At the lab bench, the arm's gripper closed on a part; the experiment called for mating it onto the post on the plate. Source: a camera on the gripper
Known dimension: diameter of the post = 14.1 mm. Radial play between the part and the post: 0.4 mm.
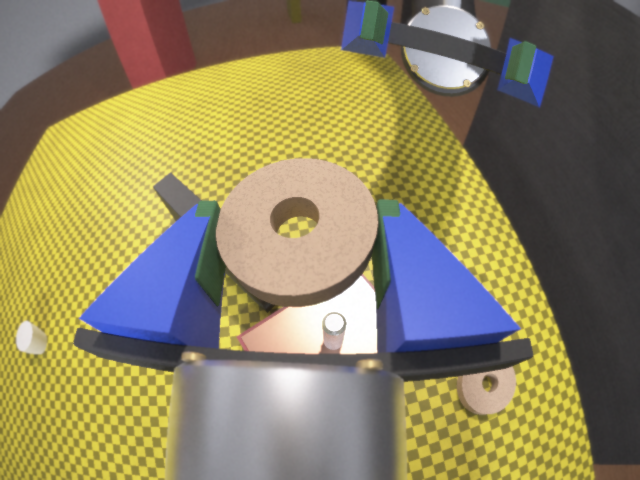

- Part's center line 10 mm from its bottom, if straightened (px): (295, 217)
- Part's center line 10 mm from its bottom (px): (294, 218)
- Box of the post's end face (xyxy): [325, 313, 343, 331]
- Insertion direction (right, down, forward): [0.03, 0.51, 0.86]

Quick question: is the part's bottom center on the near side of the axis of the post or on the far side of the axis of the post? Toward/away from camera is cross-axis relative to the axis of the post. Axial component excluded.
Far side

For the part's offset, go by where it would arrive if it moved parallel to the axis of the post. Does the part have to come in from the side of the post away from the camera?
Yes
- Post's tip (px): (334, 322)
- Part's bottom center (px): (298, 235)
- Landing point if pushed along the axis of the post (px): (312, 311)
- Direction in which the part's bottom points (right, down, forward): [0.06, 0.49, 0.87]
